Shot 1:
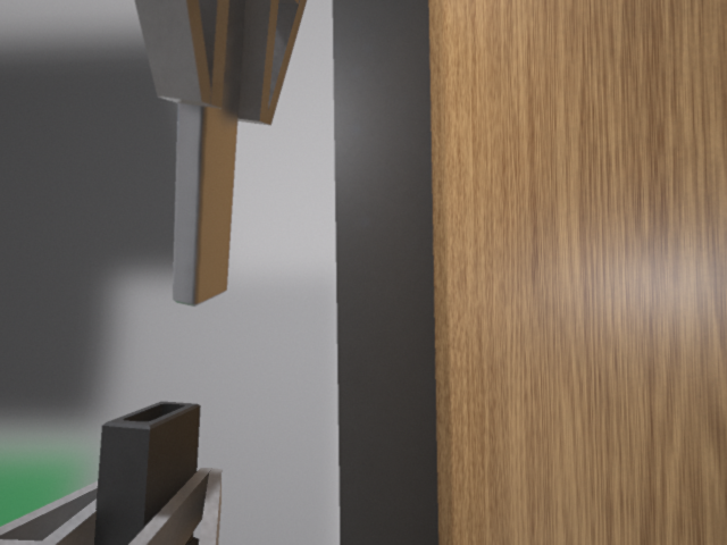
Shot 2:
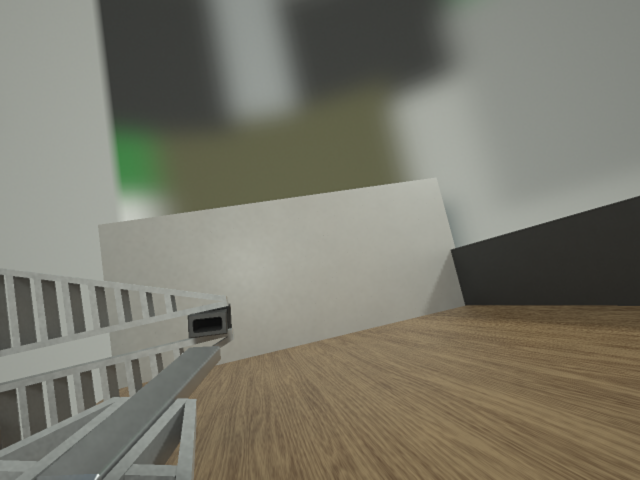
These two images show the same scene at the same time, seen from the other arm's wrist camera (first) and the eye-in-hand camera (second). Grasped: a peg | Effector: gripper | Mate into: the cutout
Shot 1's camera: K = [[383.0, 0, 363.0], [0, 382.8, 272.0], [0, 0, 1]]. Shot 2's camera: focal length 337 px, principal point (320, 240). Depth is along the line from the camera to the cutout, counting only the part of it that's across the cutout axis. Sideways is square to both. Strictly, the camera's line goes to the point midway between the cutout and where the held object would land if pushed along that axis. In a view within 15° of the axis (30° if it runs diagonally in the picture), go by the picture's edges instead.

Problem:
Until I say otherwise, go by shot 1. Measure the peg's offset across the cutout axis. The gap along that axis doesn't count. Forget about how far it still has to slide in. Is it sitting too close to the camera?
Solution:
Yes

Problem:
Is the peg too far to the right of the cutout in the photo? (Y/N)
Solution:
Y

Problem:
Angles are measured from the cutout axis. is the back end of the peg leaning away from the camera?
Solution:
no

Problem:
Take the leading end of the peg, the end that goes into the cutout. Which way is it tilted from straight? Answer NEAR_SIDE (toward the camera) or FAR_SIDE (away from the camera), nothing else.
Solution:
FAR_SIDE

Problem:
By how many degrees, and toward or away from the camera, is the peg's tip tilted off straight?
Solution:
19 degrees, away from the camera.

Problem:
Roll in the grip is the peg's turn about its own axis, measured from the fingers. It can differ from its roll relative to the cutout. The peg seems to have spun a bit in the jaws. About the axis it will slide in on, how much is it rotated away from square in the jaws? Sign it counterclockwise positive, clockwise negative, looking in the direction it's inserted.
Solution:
4°

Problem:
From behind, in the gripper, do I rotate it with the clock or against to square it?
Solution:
with

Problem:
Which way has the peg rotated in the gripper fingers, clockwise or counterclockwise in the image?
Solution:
Counterclockwise
